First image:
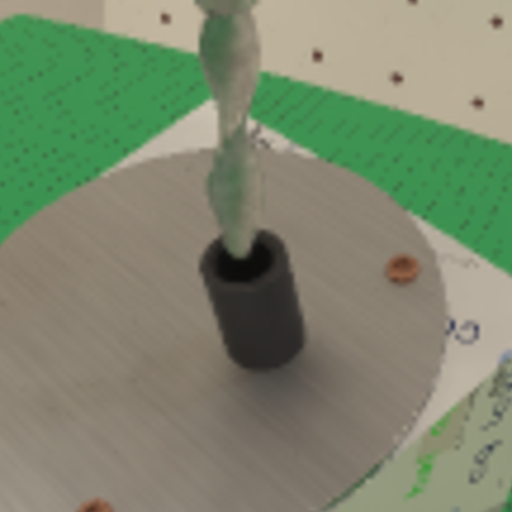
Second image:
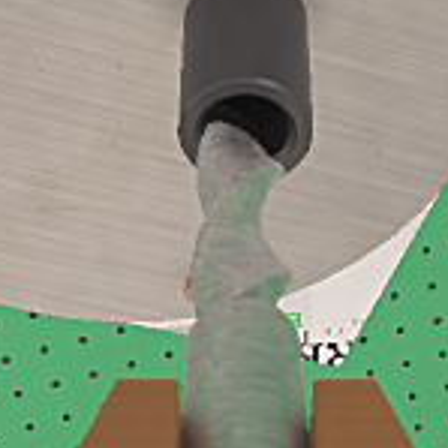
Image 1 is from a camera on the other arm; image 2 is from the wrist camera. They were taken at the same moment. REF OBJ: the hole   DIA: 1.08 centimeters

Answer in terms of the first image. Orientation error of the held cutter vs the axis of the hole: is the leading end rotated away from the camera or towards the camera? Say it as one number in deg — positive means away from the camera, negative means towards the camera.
-13

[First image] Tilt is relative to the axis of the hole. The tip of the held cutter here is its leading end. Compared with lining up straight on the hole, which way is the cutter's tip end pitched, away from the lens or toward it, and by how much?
Toward the lens, 13°

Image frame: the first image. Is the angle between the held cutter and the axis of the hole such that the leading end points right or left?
left

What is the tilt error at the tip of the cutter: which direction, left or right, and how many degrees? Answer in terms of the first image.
Left, 13°
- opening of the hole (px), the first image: [242, 258]
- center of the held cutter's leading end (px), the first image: [236, 243]
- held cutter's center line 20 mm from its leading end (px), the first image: [233, 142]
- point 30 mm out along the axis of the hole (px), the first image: [205, 131]
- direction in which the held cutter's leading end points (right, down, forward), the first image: [0.11, 0.75, 0.65]
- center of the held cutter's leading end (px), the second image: [239, 152]
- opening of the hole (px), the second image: [245, 135]
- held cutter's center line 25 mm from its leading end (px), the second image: [241, 245]
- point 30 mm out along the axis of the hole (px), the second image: [245, 317]
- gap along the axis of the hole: 3.3 mm
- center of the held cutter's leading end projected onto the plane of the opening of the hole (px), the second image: [240, 134]
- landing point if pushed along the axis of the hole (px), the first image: [240, 256]

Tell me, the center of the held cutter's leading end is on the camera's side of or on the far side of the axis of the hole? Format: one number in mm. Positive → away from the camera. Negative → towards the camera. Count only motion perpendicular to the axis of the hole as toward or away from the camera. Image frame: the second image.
-0.2
